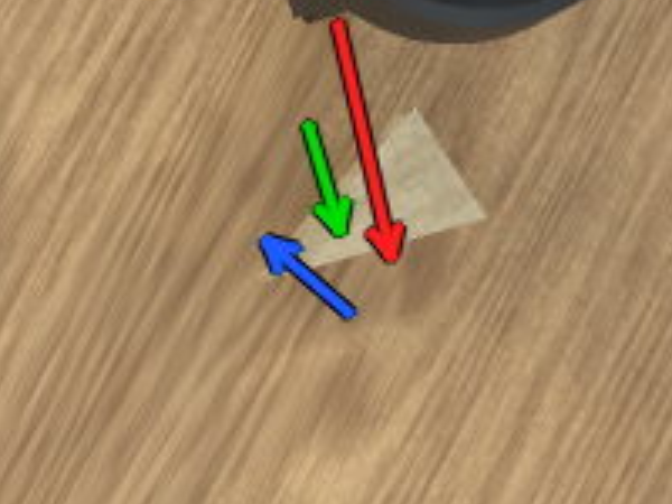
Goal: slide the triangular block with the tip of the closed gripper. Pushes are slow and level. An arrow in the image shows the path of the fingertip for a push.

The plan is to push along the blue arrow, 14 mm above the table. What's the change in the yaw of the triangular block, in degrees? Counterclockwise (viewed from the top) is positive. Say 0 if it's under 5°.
-30
